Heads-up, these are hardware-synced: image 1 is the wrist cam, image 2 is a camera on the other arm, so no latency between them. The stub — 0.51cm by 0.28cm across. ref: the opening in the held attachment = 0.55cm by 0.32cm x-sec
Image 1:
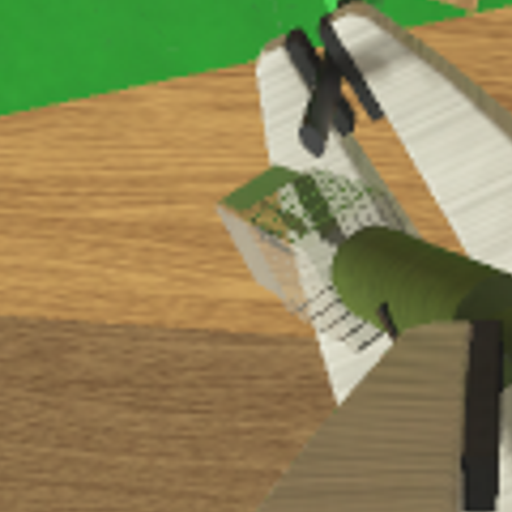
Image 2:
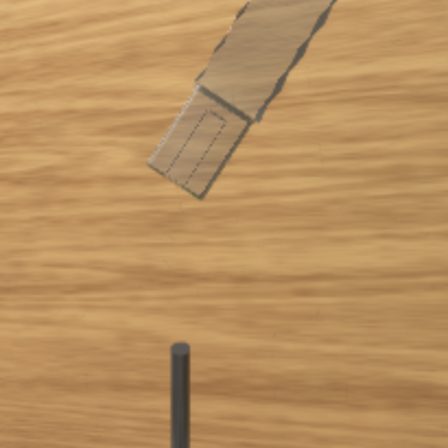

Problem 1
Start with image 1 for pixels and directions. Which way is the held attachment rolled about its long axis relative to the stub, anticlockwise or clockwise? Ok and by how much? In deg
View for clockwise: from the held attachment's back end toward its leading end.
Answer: 2° clockwise

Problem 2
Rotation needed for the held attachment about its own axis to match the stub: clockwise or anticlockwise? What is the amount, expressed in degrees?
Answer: 2° anticlockwise

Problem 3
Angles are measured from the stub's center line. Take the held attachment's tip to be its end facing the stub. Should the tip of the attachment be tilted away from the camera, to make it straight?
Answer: No

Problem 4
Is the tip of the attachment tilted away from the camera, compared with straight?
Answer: Yes

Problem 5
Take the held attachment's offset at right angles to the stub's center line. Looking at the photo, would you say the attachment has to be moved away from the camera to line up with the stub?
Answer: Yes

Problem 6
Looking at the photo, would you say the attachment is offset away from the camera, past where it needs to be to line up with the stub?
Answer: No

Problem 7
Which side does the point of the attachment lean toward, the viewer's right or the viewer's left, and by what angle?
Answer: The viewer's left, 18°

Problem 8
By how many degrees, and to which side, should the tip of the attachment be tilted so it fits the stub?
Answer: 18° to the right
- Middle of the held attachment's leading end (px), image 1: (268, 223)
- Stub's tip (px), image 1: (311, 141)
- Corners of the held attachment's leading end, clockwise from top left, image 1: (212, 204), (277, 161), (322, 242), (258, 286)
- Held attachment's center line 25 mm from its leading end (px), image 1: (336, 255)
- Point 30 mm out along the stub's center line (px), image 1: (276, 266)
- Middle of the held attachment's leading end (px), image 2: (174, 181)
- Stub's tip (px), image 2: (180, 348)
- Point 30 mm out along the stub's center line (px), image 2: (180, 137)
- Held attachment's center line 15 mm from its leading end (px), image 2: (233, 90)
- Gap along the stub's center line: 23.6 mm
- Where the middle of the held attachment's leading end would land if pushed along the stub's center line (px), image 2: (174, 342)
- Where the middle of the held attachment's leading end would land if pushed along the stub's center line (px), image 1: (297, 129)
